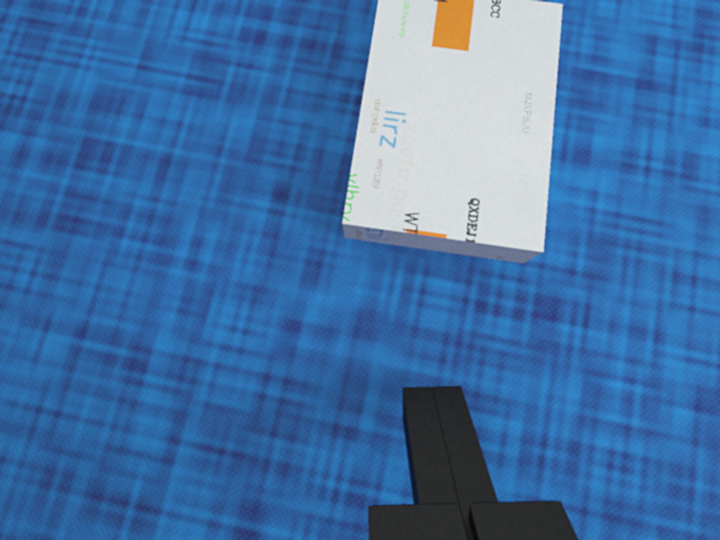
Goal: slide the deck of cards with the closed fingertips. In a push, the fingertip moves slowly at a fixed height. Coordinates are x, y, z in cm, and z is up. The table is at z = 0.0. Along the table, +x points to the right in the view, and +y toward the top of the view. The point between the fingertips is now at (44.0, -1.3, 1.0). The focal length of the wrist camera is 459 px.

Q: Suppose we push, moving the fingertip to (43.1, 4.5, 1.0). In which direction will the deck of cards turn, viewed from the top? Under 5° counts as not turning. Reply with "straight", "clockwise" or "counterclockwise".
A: clockwise
